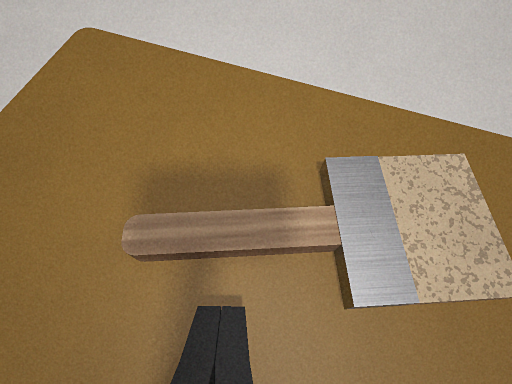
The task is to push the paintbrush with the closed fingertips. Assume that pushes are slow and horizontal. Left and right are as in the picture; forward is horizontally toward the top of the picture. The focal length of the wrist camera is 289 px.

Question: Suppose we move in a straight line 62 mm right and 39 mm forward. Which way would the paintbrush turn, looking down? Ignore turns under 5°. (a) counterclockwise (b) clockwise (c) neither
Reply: c
